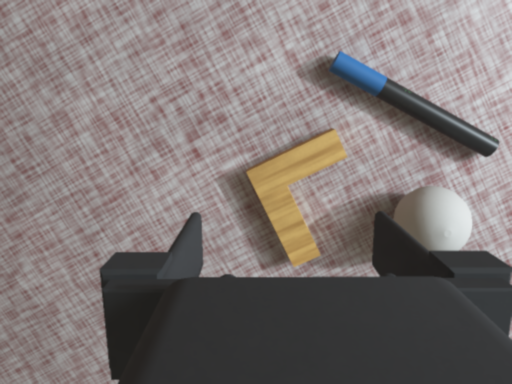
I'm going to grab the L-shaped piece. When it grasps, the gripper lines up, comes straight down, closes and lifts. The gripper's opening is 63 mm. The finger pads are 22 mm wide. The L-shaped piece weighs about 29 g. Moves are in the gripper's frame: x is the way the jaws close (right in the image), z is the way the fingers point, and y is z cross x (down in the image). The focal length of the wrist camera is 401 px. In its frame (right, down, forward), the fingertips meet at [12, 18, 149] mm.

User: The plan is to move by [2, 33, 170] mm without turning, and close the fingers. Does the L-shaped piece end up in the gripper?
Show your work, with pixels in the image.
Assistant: Open fingertips: [236, 209] and [315, 208]
Their height above the table: 9 mm
Way in: clear.
The fingers overlap it by 5 mm from their tips.
Width at the pads: 32 mm
Once gripped, the pads press on it head-on.
Weight: about 29 g
Center of mass: [293, 192], 16 mm horizontally from the middle of where it's gripped
The pads can hold that.
Answer: Yes.

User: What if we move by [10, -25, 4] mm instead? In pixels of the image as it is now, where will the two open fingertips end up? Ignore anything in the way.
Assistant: [230, 172] and [401, 171]

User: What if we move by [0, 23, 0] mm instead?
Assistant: [205, 297] and [368, 296]

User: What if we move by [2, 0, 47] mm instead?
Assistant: [219, 207] and [349, 207]
